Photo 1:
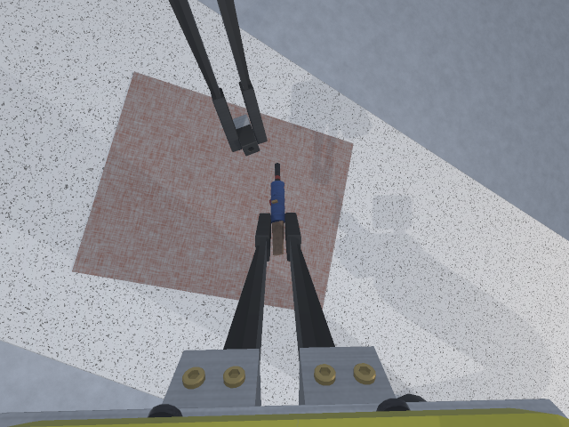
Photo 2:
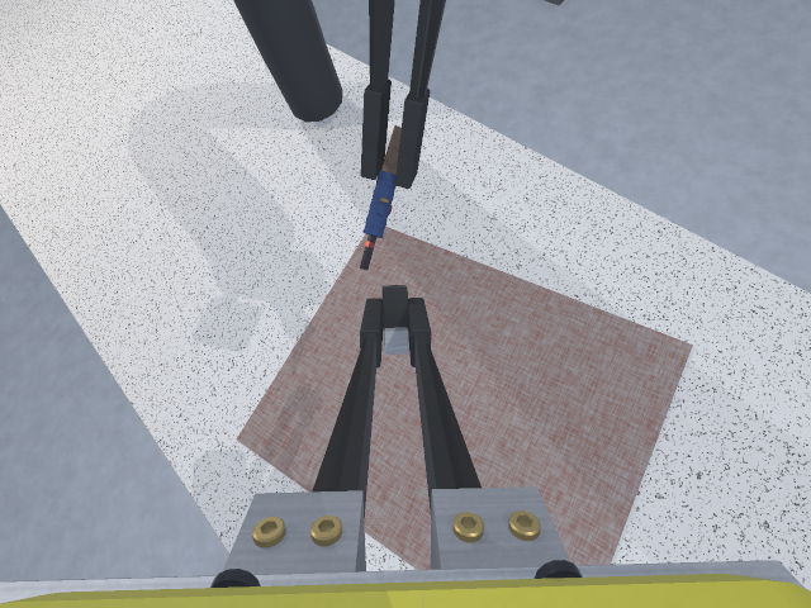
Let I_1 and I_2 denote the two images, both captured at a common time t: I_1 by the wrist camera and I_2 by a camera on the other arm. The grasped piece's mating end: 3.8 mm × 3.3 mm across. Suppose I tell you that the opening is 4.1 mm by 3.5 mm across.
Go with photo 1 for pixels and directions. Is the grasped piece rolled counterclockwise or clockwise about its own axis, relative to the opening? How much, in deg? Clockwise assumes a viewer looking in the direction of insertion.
Hard to tell from this view: probably between 3° clockwise and 49° counterclockwise. A closer look or another angle would help.
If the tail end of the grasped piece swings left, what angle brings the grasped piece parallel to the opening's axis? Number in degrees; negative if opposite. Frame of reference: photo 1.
-17
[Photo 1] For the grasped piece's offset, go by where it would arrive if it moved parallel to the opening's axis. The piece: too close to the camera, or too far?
Too far
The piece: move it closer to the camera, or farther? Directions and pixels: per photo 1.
Closer
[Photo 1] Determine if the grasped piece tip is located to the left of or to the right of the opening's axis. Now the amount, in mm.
Right, 12.1 mm
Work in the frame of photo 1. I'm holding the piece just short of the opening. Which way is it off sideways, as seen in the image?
Right.
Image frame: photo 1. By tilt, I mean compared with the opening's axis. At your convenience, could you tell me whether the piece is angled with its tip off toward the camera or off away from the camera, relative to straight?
Toward
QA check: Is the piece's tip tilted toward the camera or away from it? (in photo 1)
The tip is tilted 2° toward the camera.
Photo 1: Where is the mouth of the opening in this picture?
[251, 149]
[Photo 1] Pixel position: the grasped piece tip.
[277, 164]
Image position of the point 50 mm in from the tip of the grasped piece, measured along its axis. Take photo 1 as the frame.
[278, 236]
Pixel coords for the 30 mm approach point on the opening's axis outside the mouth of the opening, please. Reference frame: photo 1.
[264, 187]
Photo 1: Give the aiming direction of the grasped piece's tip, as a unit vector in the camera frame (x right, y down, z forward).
[-0.02, -0.89, 0.45]
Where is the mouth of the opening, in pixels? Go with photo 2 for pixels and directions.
[394, 286]
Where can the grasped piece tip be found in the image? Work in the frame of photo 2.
[363, 269]
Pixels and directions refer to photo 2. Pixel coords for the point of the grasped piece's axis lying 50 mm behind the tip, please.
[394, 153]
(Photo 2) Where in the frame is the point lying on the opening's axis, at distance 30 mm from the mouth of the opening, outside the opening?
[392, 208]
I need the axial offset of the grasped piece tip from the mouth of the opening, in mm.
6.2 mm
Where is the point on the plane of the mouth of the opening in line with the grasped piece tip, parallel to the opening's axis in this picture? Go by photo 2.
[364, 284]
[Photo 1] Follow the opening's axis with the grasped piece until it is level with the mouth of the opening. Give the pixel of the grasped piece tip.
[274, 157]
